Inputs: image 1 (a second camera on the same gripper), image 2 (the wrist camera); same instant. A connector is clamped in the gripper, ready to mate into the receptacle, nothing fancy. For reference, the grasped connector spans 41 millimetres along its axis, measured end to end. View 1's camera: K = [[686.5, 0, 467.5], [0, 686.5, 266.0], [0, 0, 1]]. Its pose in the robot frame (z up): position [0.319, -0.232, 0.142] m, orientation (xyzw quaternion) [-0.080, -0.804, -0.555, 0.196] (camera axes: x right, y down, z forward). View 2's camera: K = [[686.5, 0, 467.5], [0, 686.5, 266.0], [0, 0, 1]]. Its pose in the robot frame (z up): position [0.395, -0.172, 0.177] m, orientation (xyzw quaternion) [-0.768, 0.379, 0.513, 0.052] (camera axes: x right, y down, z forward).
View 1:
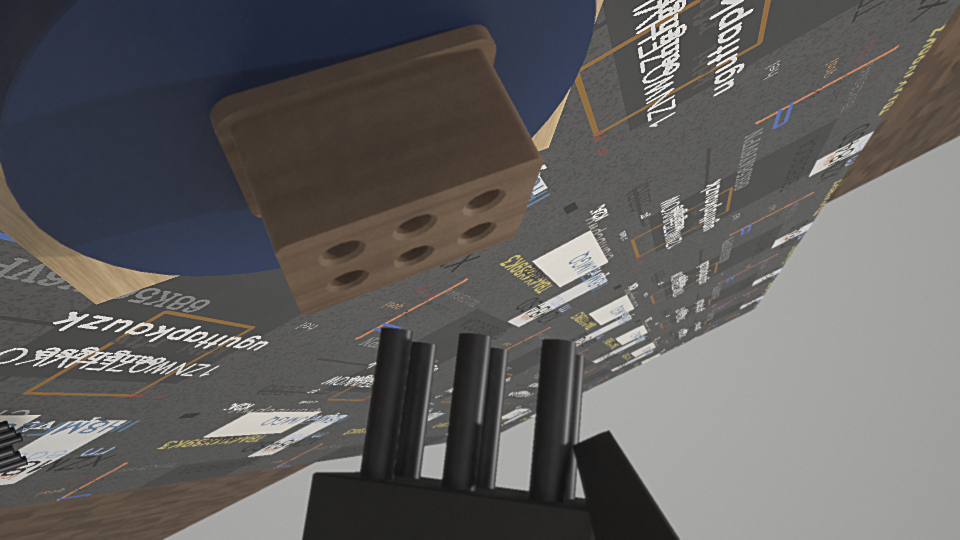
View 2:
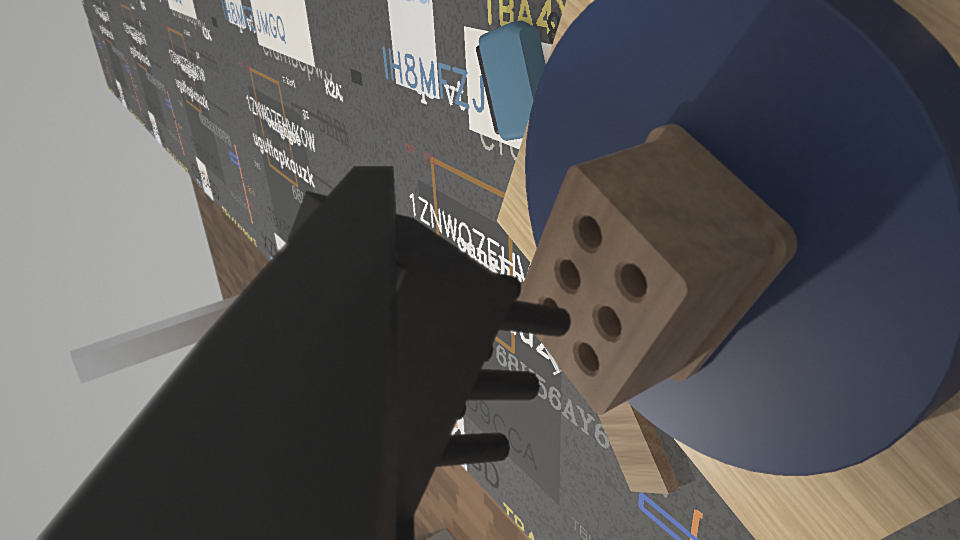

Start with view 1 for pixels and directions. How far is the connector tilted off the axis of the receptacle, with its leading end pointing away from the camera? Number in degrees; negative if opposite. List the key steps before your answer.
If it were straight, the connector would be seen about 79° from end-on
It's seen about 82° from end-on
Its rear end leans 82 - 79 = 3° away from the camera, so its leading end points toward the camera
Answer: -3
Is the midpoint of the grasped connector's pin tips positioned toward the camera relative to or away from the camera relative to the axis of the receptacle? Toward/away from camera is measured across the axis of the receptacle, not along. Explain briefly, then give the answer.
View 1: leading end at [485, 343], receptacle at [414, 242]
View 2: leading end at [505, 367], receptacle at [586, 298]
Let g be the gap along the axis, d the offset away from view 1's camera, and s the offset to the right in view 1
s ≈ 3.6 mm
In view 1 it looks 18.1 mm out along the axis: 0.93 g + 0.37 d - 0.01 s = 18.1
In view 2 it looks 5.0 mm across the axis (down is positive): -0.81 d + 0.59 s = 5.0
Solving: g = 20.9 mm, d = -3.6 mm
Answer: toward
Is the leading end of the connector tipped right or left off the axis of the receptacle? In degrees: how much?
31° right
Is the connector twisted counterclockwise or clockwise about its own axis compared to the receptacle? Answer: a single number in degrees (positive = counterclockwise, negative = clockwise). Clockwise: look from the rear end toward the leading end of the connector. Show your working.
Across its leading end, its midline runs from [400, 337] to [575, 349]
Matched to the receptacle, that would run from [395, 331] to [573, 354]
So it's rolled about 21° counterclockwise
Answer: 21
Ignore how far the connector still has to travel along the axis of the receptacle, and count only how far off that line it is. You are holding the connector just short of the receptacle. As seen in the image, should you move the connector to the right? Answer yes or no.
No
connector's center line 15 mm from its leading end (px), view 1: [474, 445]
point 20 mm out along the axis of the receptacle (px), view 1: [463, 351]
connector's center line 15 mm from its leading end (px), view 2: [442, 363]
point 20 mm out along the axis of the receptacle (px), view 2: [499, 337]
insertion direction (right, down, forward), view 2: [0.83, -0.31, 0.47]
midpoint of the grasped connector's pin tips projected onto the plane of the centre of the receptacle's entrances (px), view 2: [595, 324]
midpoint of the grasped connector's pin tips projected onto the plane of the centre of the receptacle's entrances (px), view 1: [431, 226]
